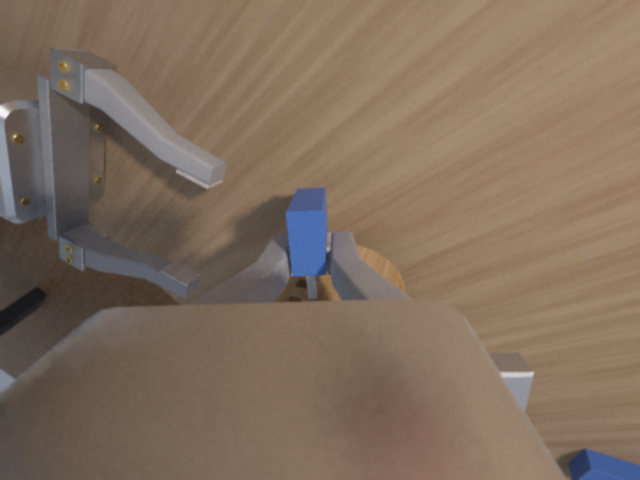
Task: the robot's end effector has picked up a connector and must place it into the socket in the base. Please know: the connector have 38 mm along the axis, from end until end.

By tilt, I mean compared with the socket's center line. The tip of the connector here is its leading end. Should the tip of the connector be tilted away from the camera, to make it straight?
Yes
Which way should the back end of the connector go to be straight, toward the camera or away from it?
Toward the camera, by 13°.
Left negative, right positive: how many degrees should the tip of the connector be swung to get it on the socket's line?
2°
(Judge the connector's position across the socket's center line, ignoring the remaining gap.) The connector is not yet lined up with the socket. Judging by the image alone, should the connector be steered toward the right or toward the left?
Toward the left
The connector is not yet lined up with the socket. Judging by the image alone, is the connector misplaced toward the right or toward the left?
Toward the right
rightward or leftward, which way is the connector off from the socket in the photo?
rightward
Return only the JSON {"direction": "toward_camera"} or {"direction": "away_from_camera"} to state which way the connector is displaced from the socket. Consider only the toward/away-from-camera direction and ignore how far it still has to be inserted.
{"direction": "toward_camera"}
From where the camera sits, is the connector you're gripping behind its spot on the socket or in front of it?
In front
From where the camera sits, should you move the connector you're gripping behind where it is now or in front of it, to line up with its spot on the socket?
Behind
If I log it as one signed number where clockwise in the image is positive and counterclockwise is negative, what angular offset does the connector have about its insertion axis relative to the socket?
-17°
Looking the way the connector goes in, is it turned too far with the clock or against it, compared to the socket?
Against it
